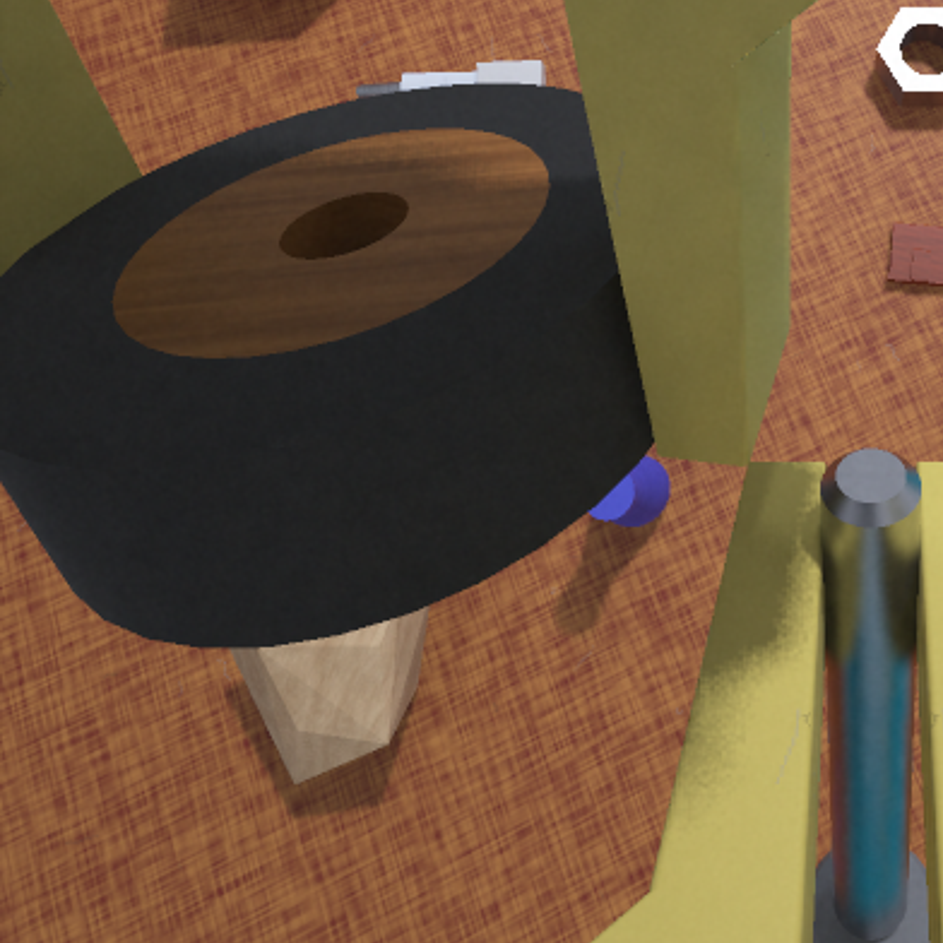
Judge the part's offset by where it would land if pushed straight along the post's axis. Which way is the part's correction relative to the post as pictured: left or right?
Right

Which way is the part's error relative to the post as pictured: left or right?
Left

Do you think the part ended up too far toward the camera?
No

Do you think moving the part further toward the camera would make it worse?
No

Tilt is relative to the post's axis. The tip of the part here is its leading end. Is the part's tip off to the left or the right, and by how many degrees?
The right, 4°

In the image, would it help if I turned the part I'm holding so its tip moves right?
No

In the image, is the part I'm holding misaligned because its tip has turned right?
Yes
